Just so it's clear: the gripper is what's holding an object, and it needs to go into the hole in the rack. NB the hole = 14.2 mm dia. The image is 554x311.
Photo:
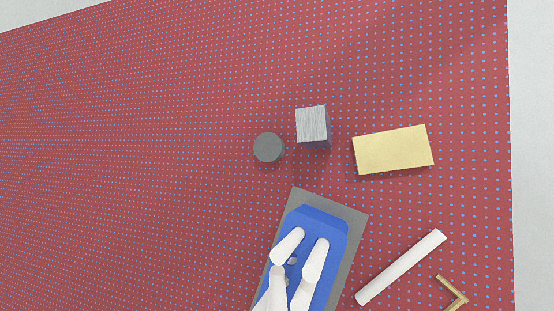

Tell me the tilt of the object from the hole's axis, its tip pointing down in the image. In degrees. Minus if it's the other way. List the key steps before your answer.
Tip at [277, 270]
30 mm back along its center line: [277, 294]
If it were straight, that would be at [262, 289]
The difference has a component of 3.9 px down in the image
At about 1.57 px/mm, that's 3.9 / 1.57 = 2.5 mm
Its rear end leans asin(2.5 / 30) = 5° that way, so its tip points up in the image
=> -5
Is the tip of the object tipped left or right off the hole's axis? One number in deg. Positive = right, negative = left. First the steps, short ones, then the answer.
Tip at [277, 270]
30 mm back along its center line: [277, 294]
If it were straight, that would be at [262, 289]
The difference has a component of 14.0 px right
At about 1.43 px/mm, that's 14.0 / 1.43 = 9.8 mm
Its rear end leans asin(9.8 / 30) = 19° that way, so its tip points left
=> -19
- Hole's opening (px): [289, 257]
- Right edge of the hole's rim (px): [297, 258]
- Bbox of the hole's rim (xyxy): [282, 249, 297, 265]
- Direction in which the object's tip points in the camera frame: [-0.01, 0.01, 1.00]
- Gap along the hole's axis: 31.3 mm
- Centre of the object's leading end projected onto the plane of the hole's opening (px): [287, 256]
